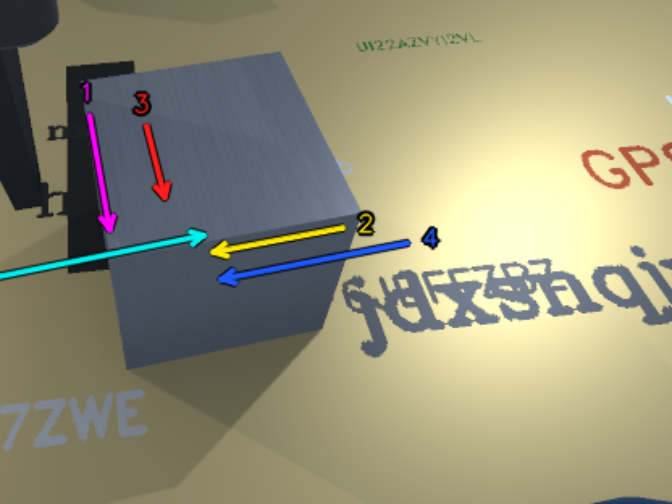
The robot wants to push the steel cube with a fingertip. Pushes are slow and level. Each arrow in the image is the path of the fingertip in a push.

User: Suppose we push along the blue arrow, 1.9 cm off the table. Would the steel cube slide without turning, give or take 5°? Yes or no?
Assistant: No
